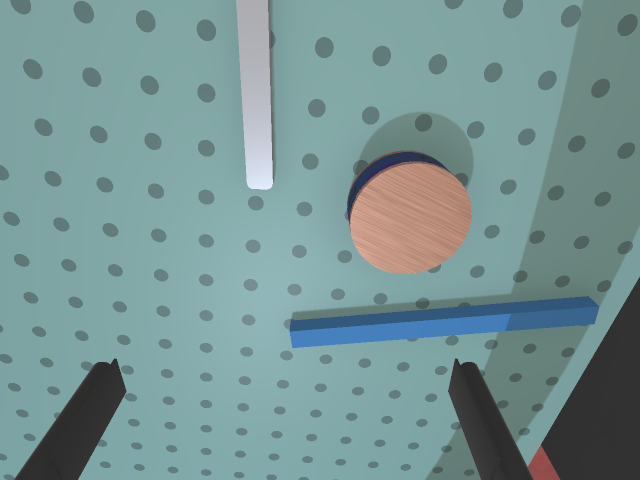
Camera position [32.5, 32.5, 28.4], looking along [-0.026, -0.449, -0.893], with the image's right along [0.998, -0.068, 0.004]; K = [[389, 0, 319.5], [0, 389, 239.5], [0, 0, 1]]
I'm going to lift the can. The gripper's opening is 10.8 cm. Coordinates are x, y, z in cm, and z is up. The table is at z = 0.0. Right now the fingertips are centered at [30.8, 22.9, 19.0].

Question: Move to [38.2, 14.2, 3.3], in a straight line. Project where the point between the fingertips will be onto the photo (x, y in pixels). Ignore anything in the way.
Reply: [406, 299]

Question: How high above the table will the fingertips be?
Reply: 3.3 cm

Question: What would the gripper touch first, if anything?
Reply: Nothing

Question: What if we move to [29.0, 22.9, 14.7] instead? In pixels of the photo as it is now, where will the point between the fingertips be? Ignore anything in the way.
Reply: [250, 300]

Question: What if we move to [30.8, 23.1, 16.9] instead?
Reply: [290, 328]

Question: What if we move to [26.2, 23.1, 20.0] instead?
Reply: [135, 403]

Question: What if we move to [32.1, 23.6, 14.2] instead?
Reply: [321, 277]
